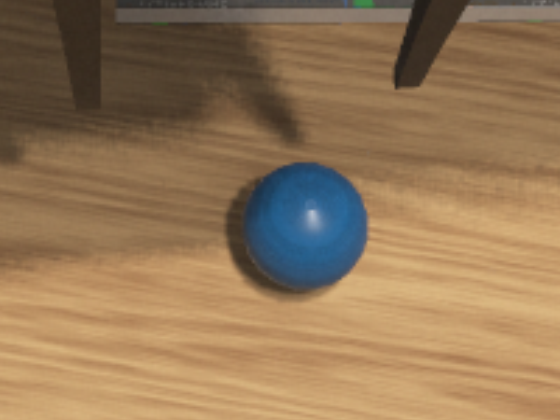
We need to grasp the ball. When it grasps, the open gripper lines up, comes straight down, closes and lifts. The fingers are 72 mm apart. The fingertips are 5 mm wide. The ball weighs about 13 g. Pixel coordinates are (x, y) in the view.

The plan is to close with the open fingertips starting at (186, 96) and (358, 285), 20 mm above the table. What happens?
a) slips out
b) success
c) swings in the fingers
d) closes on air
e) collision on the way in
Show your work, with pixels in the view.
Way in: clear.
The fingers overlap it by 15 mm from their tips.
Width at the pads: 33 mm
Once gripped, the pads press on it about 10° from head-on.
Weight: about 13 g
Center of mass: (305, 225), 1 mm horizontally from the middle of where it's gripped
The pads can hold that.
Answer: b
